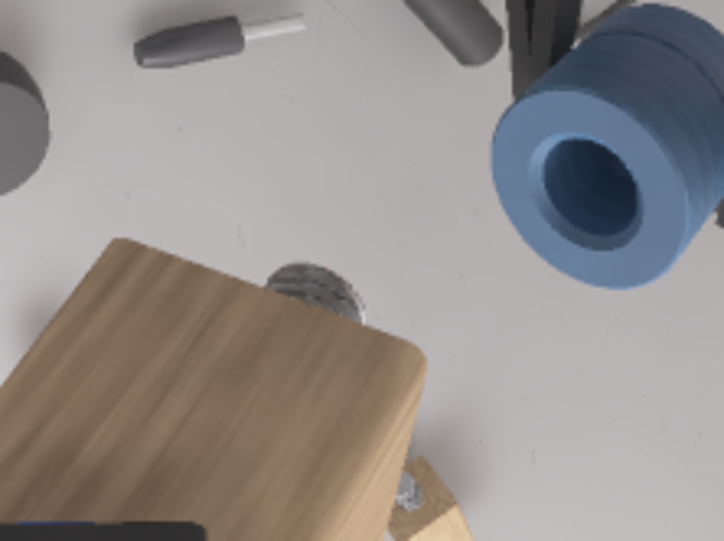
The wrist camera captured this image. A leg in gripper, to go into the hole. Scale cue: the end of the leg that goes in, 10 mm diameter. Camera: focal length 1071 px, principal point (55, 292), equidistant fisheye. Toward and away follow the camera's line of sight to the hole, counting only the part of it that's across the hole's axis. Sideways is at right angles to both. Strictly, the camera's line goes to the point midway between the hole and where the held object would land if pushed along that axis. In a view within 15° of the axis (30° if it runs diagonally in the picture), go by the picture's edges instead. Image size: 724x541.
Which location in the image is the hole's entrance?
(584, 193)

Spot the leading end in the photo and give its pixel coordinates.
(318, 303)

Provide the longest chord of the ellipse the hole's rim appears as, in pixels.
111 px

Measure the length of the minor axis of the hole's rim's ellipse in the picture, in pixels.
82 px

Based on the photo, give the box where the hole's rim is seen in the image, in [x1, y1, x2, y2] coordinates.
[537, 143, 633, 241]

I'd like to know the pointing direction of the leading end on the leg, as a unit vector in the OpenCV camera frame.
[0.55, -0.62, 0.56]

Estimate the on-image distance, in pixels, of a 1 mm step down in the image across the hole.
9.7

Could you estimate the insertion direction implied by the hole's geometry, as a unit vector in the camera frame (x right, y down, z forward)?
[0.75, -0.53, 0.40]

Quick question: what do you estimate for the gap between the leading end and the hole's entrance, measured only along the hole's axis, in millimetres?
31.2 mm

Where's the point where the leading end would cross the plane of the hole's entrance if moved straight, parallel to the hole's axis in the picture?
(498, 143)

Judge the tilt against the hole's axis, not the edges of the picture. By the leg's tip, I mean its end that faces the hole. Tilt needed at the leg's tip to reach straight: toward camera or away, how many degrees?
Toward, 8°

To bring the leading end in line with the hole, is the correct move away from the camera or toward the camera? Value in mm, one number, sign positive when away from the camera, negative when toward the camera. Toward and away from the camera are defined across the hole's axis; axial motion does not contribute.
-4.2

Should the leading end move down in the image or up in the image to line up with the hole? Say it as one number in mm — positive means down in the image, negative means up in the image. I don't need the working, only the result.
10.0

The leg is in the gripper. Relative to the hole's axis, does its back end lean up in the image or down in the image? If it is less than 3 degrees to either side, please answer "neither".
down

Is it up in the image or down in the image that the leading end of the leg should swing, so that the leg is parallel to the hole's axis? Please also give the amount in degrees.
down, 13 degrees

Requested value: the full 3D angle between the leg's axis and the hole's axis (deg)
15 degrees
